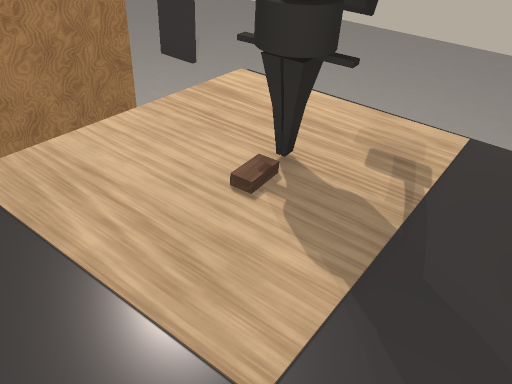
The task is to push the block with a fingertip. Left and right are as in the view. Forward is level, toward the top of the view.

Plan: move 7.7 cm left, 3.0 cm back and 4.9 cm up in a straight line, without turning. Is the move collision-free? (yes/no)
yes
